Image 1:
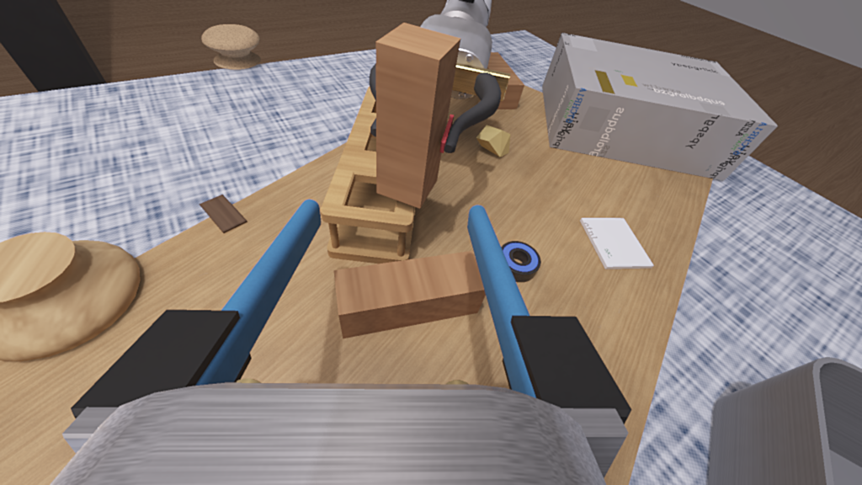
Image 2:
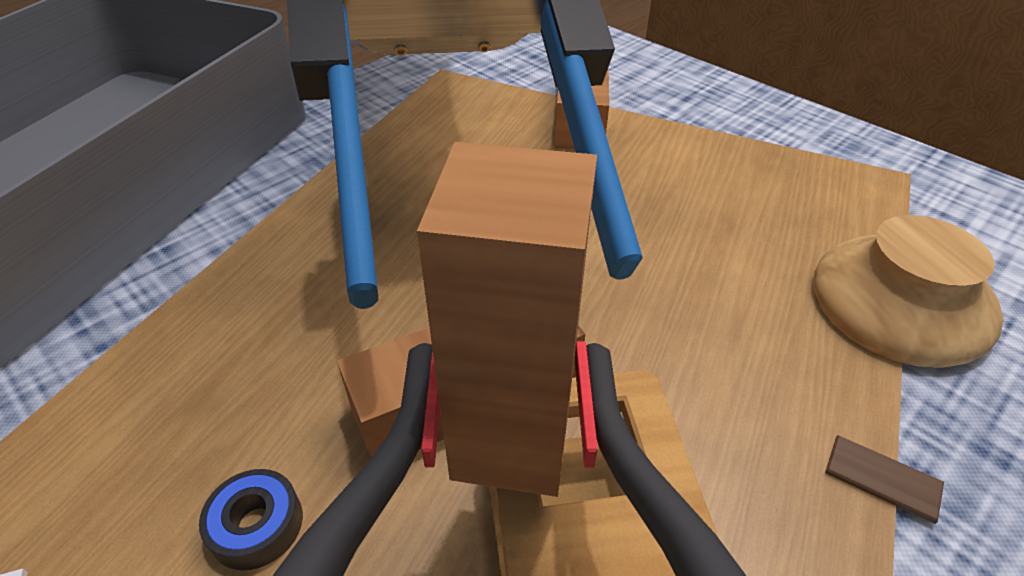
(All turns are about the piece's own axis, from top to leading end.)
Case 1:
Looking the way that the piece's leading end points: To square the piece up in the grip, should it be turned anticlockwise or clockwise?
Anticlockwise
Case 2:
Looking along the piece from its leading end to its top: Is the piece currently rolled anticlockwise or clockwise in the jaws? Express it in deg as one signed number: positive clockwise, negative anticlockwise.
-10
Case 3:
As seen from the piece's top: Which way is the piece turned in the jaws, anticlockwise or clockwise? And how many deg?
10° clockwise
